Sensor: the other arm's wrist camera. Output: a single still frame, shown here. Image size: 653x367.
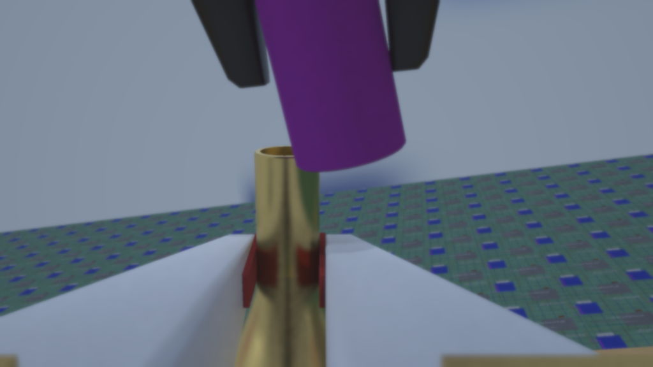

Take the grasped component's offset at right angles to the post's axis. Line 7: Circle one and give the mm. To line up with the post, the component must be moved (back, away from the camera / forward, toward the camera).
Back, away from the camera, 12.6 mm
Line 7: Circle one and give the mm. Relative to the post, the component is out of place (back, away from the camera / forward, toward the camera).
Forward, toward the camera, 12.6 mm
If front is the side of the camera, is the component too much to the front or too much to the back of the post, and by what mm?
Too much to the front, 12.6 mm.
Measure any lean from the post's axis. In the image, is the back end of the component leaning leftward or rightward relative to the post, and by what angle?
Leftward, 13°
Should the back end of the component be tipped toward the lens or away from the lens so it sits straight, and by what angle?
Away from the lens, 3°
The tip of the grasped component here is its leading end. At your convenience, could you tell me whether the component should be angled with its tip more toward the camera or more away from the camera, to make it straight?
Toward
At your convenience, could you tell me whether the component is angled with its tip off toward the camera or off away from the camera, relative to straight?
Away
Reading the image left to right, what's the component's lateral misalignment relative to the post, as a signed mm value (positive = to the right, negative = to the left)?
+9.8 mm
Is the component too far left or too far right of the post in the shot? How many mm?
Right, 9.8 mm
